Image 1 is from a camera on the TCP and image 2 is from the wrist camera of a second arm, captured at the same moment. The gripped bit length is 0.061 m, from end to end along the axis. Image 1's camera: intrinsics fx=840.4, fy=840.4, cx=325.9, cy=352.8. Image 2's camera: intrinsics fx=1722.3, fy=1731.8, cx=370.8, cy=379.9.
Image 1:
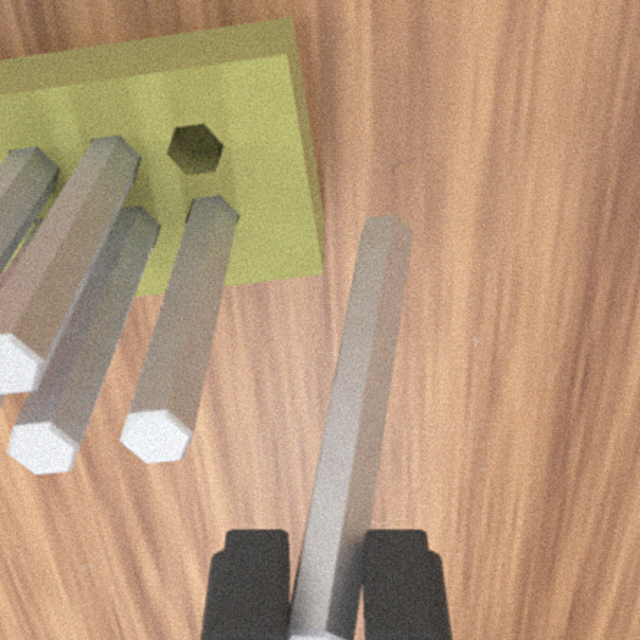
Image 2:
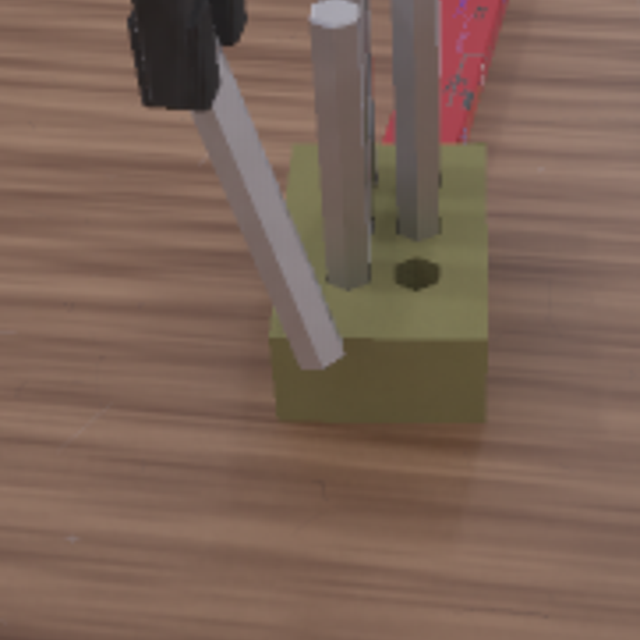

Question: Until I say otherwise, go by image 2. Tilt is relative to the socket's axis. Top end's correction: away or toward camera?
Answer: toward
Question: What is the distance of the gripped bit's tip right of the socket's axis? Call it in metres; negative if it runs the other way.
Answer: -0.016
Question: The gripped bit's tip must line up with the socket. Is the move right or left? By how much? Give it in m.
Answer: 0.016 m right
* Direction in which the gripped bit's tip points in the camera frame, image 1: [0.16, -0.81, 0.56]
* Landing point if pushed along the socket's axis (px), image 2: [325, 387]
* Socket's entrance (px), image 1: [195, 150]
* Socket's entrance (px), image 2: [416, 273]
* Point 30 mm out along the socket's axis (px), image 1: [161, 248]
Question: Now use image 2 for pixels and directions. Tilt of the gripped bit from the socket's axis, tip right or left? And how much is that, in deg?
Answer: 16.9° right
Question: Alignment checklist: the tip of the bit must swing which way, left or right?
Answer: left
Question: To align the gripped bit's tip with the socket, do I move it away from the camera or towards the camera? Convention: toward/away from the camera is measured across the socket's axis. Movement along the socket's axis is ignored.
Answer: Away
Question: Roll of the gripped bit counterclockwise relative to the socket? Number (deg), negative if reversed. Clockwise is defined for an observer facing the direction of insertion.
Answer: 9.5
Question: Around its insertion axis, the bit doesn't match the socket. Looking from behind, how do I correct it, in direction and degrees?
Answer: Clockwise by 9.5°
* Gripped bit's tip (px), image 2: [322, 358]
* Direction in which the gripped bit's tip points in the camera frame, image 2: [0.33, 0.80, 0.50]
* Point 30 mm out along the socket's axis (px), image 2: [413, 128]
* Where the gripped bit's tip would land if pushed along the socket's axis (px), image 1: [385, 211]
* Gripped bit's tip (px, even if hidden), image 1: [387, 230]
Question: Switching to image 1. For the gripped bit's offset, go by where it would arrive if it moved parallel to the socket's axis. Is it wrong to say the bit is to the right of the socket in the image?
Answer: No
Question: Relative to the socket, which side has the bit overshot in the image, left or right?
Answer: Right
